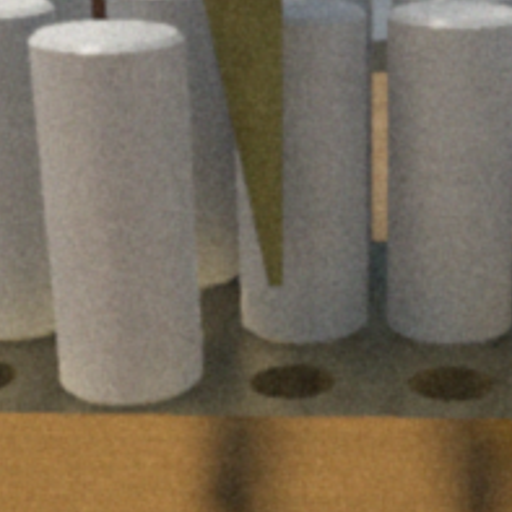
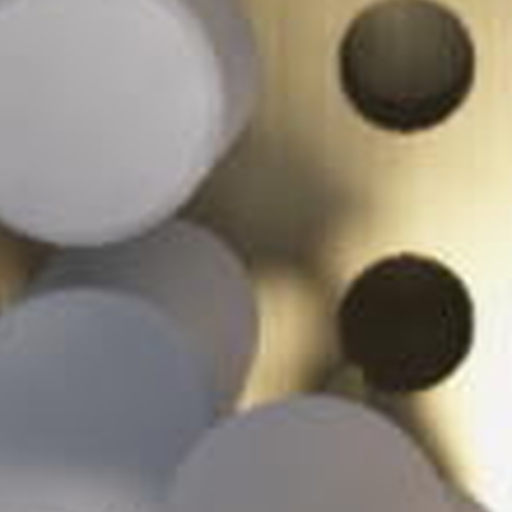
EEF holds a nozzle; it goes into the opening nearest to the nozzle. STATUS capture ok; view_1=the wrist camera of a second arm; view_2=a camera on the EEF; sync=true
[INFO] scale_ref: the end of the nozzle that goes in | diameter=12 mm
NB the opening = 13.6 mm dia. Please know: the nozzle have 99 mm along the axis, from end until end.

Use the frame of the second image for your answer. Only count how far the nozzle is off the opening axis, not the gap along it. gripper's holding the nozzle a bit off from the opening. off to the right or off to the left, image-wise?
to the left

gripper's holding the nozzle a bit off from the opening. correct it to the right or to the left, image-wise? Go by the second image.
to the right

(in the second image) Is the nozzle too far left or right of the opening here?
left

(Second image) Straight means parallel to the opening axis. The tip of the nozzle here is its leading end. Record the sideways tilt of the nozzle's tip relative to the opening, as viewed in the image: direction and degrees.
Right, 3°

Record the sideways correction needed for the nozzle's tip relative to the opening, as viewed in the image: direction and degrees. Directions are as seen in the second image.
Left, 3°

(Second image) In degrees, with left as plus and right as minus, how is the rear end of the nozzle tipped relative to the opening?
+3°

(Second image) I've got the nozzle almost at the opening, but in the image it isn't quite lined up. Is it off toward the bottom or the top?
bottom

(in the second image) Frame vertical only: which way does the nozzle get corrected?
Toward the top

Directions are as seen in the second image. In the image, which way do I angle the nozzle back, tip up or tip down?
Tip down

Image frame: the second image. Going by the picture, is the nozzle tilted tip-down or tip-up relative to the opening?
tip-up

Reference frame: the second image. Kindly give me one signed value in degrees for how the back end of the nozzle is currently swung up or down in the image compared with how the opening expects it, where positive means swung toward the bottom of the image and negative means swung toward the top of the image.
+5°
